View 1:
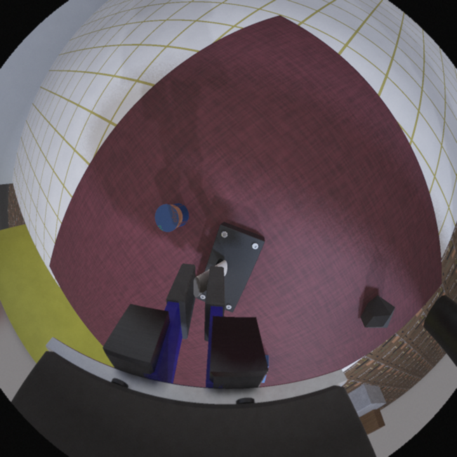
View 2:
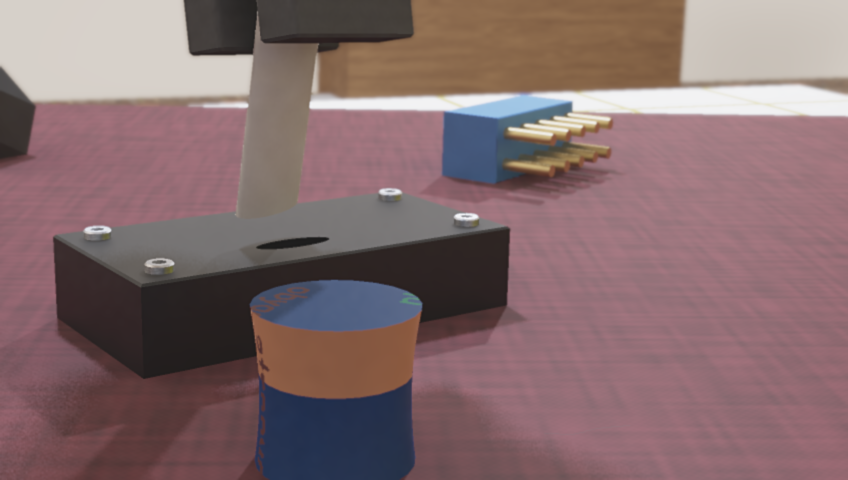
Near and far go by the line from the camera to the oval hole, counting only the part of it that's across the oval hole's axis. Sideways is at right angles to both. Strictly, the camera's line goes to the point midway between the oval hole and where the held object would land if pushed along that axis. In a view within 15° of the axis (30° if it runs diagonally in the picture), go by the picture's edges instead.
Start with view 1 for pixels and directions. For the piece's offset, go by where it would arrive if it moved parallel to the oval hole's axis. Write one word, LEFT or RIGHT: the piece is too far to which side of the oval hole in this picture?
RIGHT
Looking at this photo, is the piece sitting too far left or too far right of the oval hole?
It's sitting too far right.
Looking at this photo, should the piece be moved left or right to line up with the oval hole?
It should be moved left.
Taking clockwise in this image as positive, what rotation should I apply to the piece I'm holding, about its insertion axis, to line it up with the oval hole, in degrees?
+14°
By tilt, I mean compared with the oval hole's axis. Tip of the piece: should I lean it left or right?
Left.
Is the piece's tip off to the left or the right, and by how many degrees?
The right, 14°
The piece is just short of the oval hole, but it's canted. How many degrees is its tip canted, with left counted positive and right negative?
-14°
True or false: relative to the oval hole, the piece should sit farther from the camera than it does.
True
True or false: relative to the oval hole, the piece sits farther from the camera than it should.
False
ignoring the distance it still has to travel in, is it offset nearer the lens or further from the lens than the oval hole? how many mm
nearer the lens, 2.7 mm
